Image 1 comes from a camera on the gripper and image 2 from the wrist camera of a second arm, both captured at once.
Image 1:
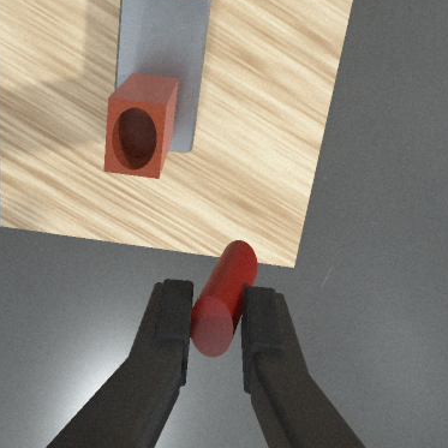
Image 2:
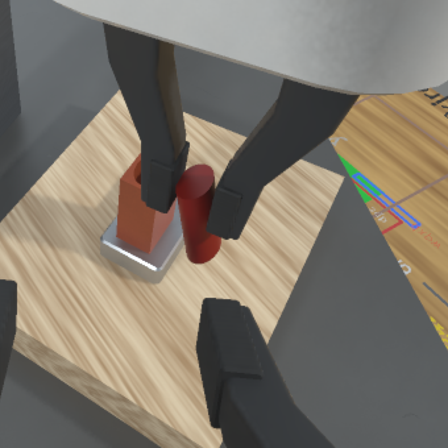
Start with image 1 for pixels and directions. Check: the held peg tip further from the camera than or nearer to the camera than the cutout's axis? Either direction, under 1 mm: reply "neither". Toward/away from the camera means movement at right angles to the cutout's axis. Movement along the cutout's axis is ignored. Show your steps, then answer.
Image 1: leading end at (238, 266), cutout at (134, 139)
Image 2: leading end at (203, 245), cutout at (152, 169)
Let g be the gap along the axis, d the offset away from image 1's camera, and s the offset to the right in image 1
s ≈ 33.6 mm
In image 1 it looks 16.3 mm out along the axis: 0.34 g + 0.88 d - 0.34 s = 16.3
In image 2 it looks -22.0 mm out along the axis: 0.66 g - 0.68 d - 0.32 s = -22.0
Solving: g = 11.0 mm, d = 27.2 mm
Final answer: Further
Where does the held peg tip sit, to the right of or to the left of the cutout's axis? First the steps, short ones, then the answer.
Leading end at (238, 266), cutout at (134, 139)
Gap along the axis ≈ 10.7 mm
Pushed straight in, it lands at (237, 246)
Its miss has a component of 119.3 px to the right
Scale that way ≈ 3.55 px/mm
Offset = 119.3 / 3.55 = 33.6 mm
Final answer: Right
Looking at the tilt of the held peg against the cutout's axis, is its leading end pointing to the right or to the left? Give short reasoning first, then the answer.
Leading end at (238, 266)
20 mm back along its center line: (219, 307)
If it were straight, that would be at (241, 312)
The difference has a component of 21.7 px to the left
At about 4.31 px/mm, that's 21.7 / 4.31 = 5.0 mm
Its tail end leans asin(5.0 / 20) = 14° that way, so its leading end points to the right
Final answer: Right
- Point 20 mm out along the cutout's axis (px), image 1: (120, 164)
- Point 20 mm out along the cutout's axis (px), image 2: (156, 132)
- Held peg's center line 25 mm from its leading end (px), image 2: (196, 189)
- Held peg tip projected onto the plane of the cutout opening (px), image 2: (199, 263)
